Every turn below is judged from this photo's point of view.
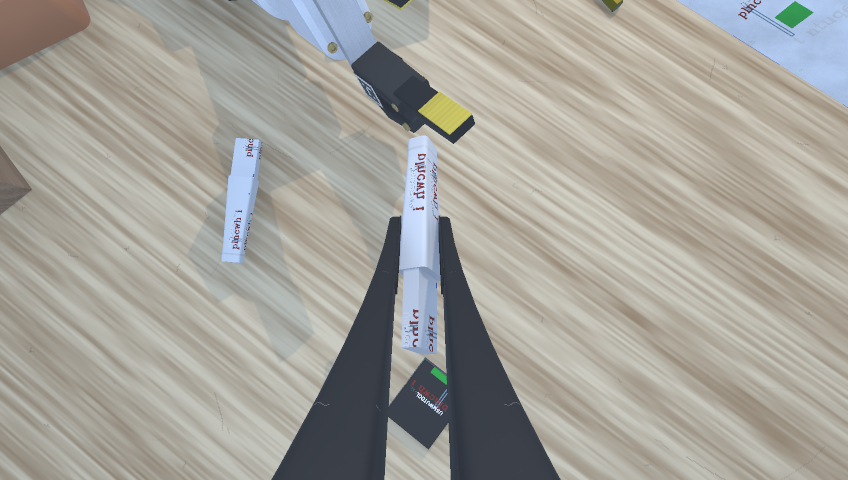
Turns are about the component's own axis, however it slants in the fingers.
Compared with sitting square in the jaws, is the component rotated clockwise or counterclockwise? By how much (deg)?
24.6° counterclockwise
